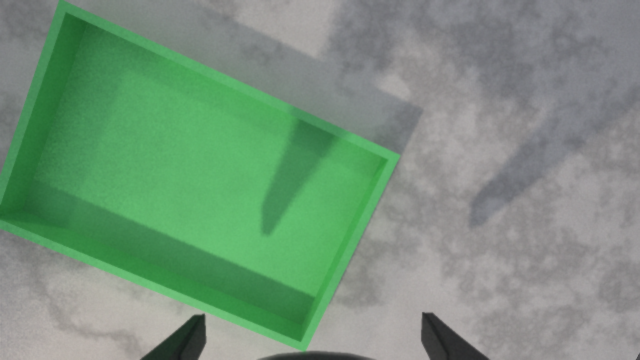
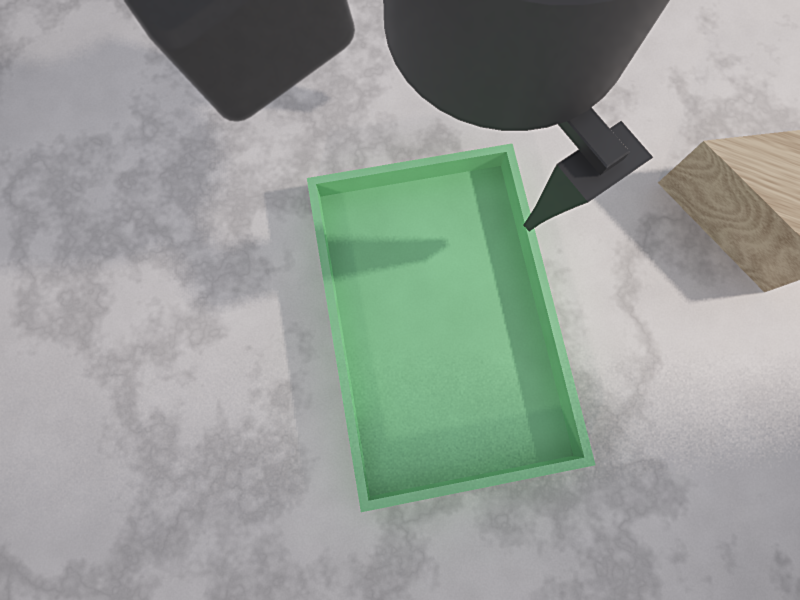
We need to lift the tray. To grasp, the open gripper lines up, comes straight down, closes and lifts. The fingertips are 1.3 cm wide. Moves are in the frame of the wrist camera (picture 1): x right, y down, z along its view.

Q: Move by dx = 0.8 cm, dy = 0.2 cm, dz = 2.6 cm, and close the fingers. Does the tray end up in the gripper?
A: No.

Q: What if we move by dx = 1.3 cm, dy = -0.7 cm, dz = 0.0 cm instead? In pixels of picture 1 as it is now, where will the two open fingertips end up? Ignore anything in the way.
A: (236, 311) and (451, 309)
